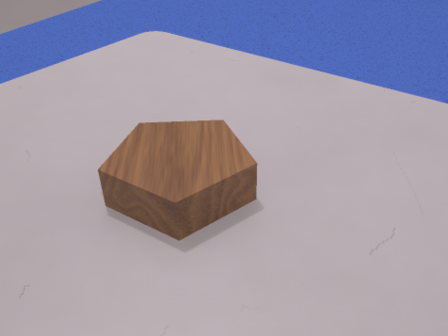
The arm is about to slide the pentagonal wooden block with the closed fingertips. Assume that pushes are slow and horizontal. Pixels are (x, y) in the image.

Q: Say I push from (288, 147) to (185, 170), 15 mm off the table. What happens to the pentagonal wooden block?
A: It slides, and turns clockwise by about 35° (seen from above).
